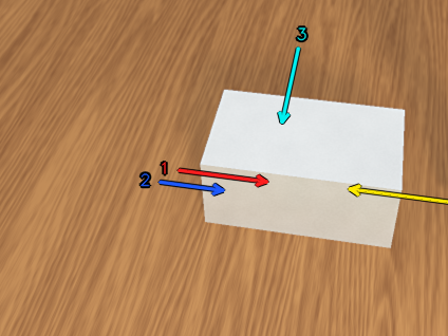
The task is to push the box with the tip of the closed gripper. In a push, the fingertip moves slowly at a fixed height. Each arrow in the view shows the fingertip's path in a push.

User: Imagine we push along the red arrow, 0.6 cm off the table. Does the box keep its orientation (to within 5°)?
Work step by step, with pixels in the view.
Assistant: The push goes from (179, 170) to (266, 181).
In the view, it goes mostly right.
The center of mass is at (304, 166). Projected to the push's height, it's at (303, 185).
The push's line passes through the center of mass.
Pushing right, through the center of mass, slides it with almost no turn.
Answer: Yes.
